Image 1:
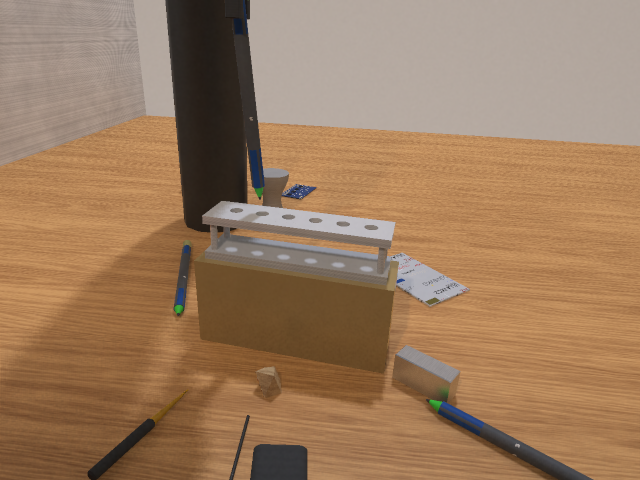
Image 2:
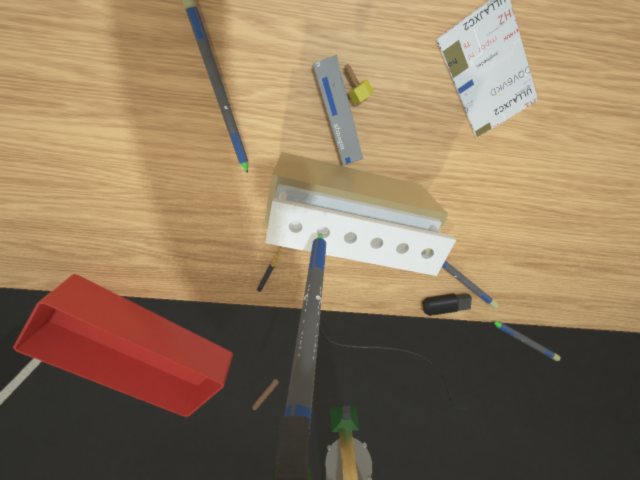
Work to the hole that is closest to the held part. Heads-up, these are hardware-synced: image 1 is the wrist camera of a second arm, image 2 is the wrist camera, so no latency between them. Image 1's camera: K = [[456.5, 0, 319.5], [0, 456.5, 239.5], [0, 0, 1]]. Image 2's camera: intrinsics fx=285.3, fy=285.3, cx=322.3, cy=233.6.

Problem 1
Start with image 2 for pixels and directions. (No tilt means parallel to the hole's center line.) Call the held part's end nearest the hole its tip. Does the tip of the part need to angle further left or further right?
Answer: Further left
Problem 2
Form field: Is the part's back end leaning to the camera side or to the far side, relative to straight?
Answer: The back end leans 5° to the far side.
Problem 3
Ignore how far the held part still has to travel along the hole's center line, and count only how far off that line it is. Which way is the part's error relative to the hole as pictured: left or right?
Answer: Left
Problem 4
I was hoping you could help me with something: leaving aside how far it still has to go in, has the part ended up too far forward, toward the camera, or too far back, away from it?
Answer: forward
